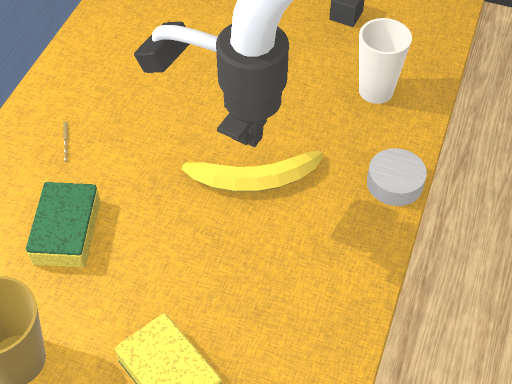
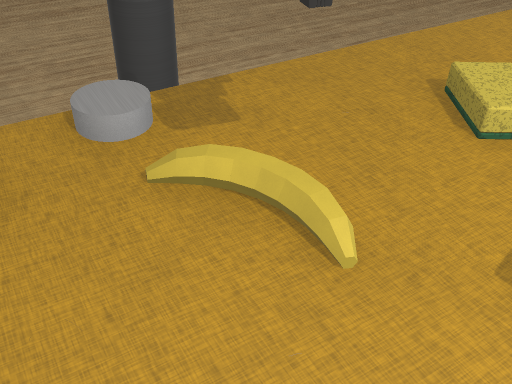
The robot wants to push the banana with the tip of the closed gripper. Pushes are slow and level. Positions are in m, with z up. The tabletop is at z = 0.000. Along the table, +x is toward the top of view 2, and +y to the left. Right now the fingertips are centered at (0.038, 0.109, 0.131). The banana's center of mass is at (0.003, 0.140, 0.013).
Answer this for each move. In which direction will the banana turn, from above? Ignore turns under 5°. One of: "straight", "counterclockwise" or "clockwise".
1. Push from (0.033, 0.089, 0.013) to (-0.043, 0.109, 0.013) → clockwise
